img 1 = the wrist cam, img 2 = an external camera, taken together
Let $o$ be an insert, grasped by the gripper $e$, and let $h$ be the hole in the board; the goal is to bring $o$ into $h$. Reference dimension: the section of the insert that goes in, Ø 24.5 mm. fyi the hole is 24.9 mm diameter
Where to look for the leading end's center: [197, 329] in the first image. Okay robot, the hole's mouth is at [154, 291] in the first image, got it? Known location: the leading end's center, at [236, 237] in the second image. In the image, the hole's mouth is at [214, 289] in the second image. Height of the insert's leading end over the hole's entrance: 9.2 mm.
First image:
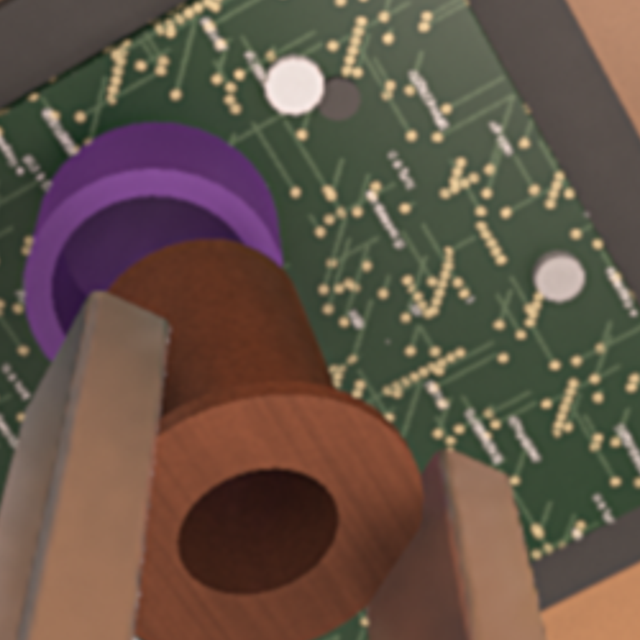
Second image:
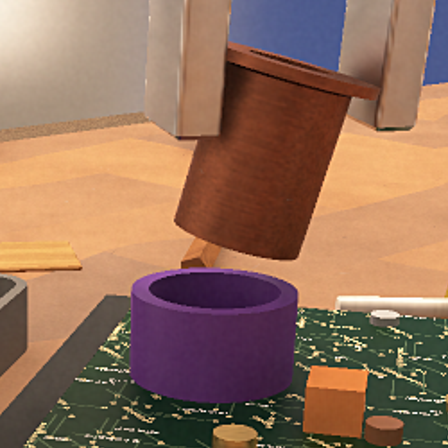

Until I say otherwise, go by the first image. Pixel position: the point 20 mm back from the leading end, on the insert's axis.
[231, 443]
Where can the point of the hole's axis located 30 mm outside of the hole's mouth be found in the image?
[145, 418]
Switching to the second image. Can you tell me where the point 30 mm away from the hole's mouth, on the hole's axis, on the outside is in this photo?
[222, 128]
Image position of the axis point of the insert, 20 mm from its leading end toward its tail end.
[268, 133]
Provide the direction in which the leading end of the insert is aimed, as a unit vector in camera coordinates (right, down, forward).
[-0.26, 0.90, 0.35]
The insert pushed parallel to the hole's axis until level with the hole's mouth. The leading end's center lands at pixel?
[233, 284]
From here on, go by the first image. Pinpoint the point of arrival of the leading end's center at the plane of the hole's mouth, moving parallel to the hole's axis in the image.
[197, 294]
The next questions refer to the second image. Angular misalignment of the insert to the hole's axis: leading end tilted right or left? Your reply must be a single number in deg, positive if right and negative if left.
-14.3
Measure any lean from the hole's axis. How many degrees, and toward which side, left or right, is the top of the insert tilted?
14.3 degrees, right
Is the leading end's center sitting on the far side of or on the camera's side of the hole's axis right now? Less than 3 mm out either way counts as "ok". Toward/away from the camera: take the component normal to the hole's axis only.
Far side
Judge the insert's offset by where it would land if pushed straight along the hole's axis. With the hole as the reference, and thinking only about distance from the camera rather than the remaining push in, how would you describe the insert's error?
Further from the camera than the target
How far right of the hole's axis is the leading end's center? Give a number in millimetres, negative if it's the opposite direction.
+4
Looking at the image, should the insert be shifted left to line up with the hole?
Yes
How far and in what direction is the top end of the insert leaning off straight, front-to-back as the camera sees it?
2.1° away from the camera
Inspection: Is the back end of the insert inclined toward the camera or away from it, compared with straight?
The back end is inclined 2.1° away from the camera.
